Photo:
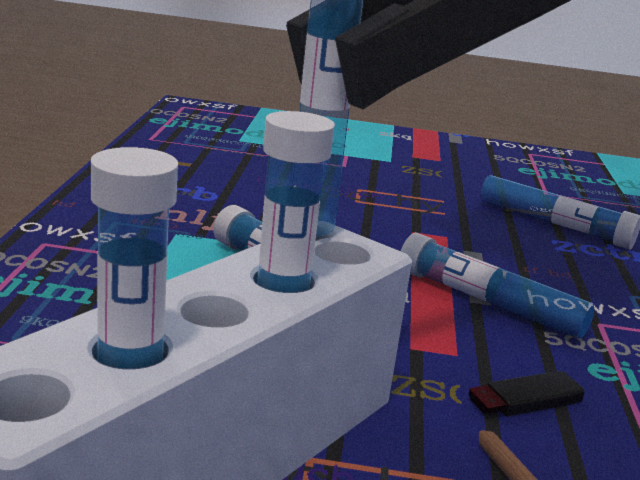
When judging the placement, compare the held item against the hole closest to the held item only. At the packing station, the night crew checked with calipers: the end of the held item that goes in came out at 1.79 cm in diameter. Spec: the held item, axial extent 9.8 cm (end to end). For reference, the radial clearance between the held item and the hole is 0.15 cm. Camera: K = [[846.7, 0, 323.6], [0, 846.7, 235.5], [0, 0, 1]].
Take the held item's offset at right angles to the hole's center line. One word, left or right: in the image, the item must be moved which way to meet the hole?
right
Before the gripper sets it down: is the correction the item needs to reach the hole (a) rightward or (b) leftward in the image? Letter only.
a
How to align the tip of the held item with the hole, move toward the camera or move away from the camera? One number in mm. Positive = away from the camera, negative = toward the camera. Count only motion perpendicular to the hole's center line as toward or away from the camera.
-13.7
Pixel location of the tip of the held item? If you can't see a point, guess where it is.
x=311, y=227
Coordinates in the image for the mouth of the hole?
x=342, y=250
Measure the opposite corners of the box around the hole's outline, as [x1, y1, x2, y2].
[314, 238, 370, 263]
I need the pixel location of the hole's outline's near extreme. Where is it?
x=341, y=262
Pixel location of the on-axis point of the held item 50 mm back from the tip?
x=325, y=99
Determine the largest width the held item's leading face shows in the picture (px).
42 px
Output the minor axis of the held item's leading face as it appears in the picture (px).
16 px
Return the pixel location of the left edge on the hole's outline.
x=314, y=247
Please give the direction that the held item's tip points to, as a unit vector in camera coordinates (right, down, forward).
[-0.11, 0.91, 0.40]
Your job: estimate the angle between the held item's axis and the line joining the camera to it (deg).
67 degrees
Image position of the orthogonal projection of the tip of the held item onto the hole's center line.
x=343, y=246
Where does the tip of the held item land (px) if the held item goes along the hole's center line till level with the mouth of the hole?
x=310, y=231
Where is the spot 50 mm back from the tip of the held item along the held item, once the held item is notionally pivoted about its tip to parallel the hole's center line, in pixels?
x=325, y=99
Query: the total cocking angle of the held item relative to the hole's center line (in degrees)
0 degrees
